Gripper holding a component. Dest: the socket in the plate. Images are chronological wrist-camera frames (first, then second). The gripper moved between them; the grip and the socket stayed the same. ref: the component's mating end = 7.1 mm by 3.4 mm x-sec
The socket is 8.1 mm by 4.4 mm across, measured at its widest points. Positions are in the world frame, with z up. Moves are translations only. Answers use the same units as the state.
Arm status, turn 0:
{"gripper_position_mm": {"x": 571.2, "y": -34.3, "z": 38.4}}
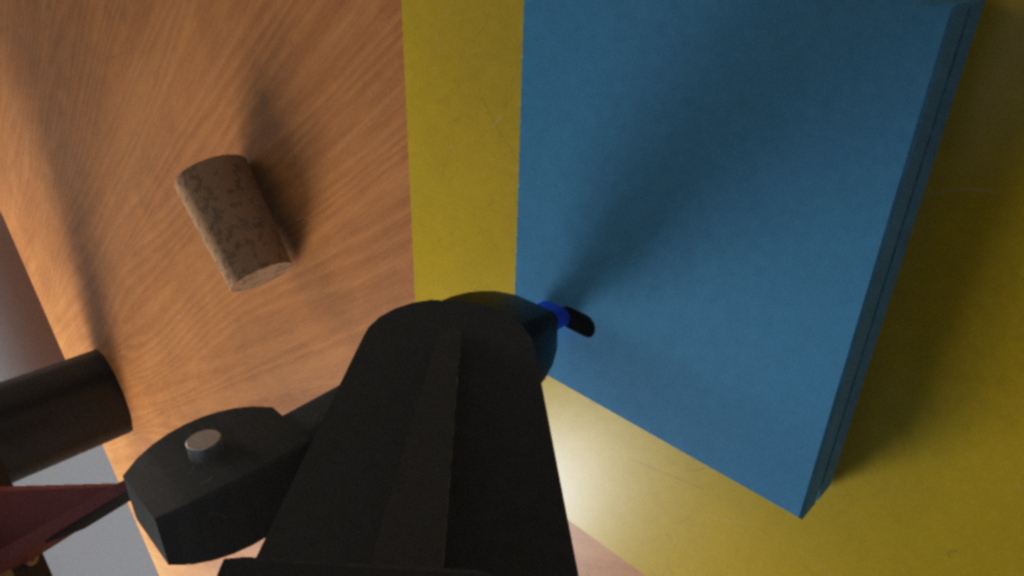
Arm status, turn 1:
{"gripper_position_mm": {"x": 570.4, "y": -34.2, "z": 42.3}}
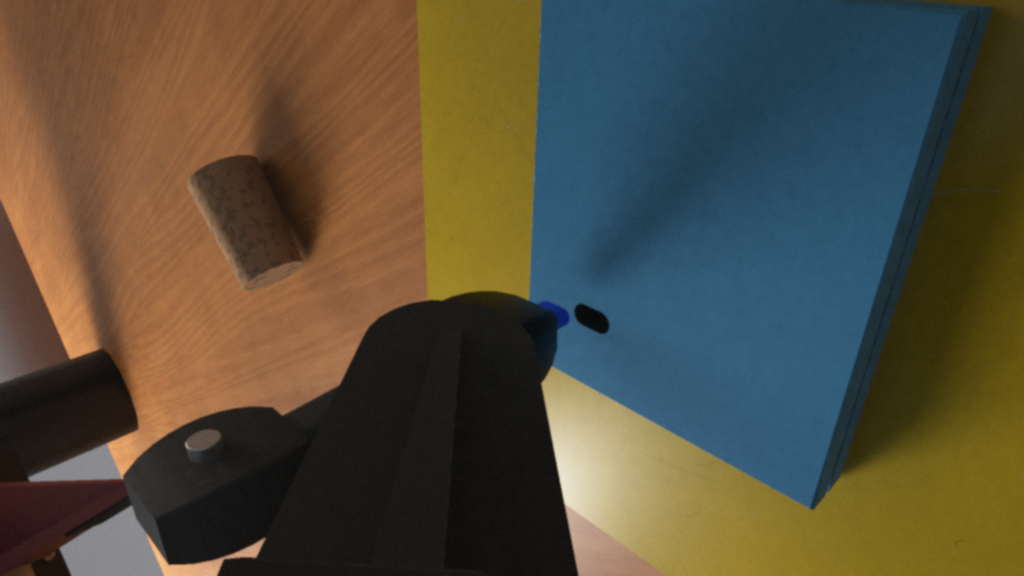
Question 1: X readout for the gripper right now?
570.4
